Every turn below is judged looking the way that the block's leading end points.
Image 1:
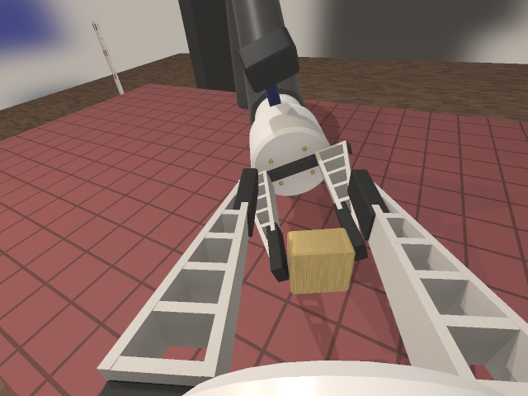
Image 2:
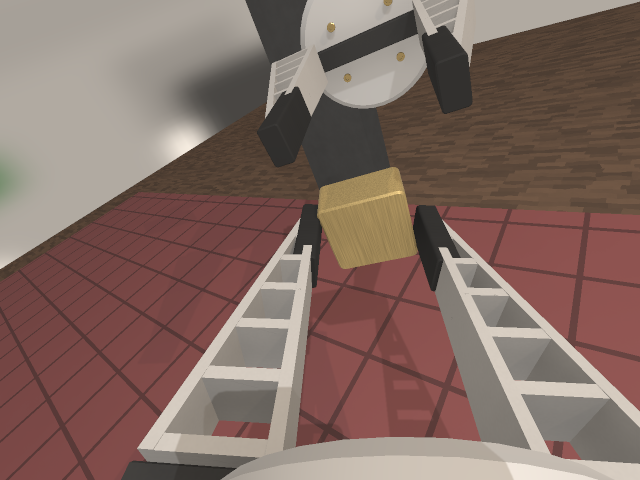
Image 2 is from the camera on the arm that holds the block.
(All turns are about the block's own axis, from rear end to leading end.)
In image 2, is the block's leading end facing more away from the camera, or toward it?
Away

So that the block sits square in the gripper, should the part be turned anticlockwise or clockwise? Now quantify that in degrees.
Clockwise, 18.2 deg
